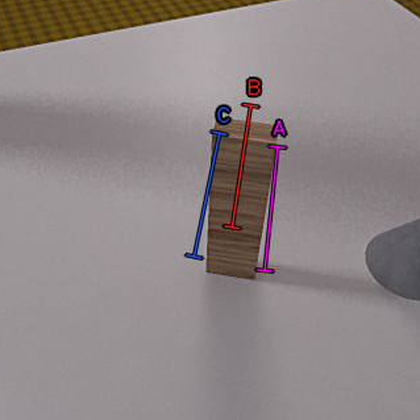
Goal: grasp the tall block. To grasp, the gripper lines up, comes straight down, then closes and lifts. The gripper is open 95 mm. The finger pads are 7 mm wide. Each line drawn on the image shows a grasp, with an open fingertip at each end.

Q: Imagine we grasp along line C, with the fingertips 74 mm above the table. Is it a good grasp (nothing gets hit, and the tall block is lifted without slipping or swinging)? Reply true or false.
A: true
